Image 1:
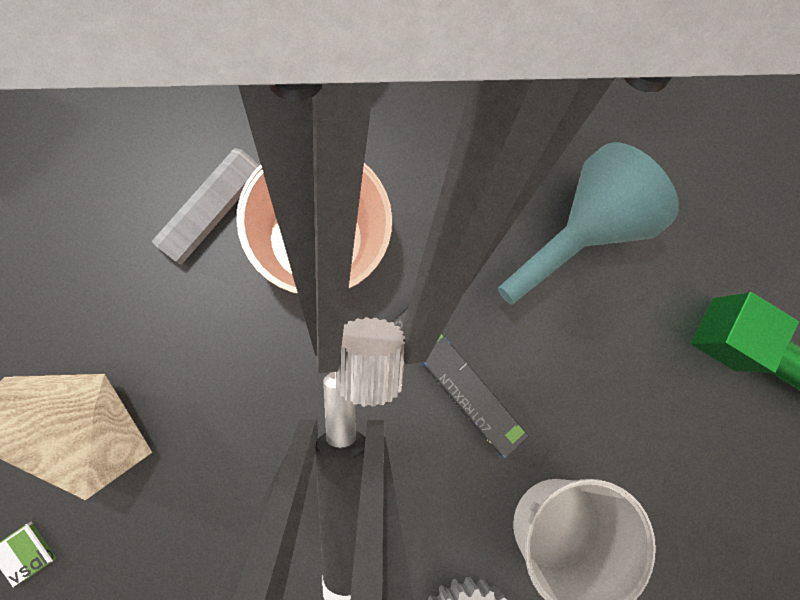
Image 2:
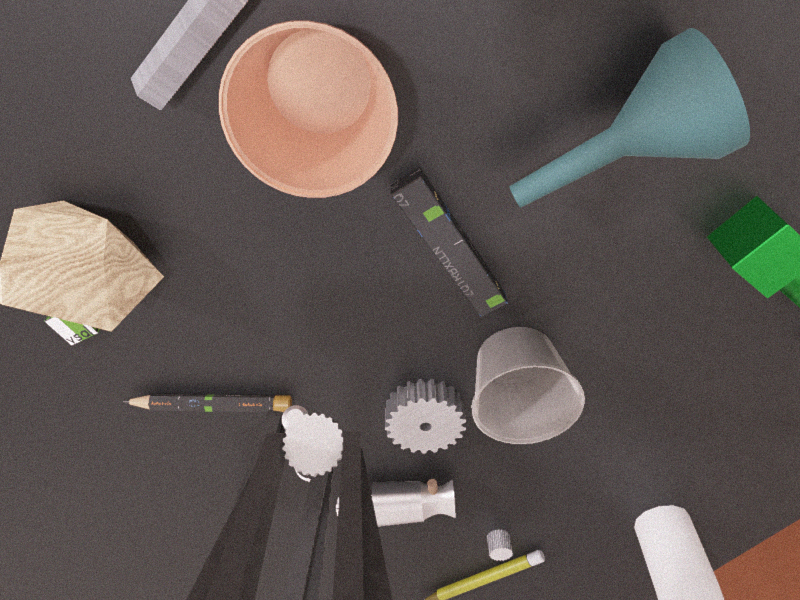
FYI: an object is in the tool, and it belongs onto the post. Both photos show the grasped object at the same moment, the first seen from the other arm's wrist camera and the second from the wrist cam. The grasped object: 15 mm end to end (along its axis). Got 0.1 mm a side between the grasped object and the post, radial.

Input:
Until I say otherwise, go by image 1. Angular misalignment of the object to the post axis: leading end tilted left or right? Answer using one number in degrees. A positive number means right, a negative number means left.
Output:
-2.5
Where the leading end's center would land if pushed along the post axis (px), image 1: (368, 391)
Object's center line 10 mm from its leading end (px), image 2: (314, 445)
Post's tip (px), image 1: (338, 375)
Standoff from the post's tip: 2 mm

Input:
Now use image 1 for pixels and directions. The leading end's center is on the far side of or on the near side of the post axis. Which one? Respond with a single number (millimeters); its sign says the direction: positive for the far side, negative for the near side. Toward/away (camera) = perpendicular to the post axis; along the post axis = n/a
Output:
-9

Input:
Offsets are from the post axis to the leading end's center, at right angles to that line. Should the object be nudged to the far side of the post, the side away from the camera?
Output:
Yes
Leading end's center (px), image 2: (315, 446)

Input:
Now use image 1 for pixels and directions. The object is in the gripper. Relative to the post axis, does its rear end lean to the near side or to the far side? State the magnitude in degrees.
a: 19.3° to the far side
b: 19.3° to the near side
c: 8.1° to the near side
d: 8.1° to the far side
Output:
c

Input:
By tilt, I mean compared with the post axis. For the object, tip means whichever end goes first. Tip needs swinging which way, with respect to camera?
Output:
Toward the camera.
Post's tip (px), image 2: (295, 417)
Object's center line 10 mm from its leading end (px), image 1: (370, 354)
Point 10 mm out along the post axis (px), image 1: (337, 343)
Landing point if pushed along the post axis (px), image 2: (316, 448)
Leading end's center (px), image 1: (368, 384)
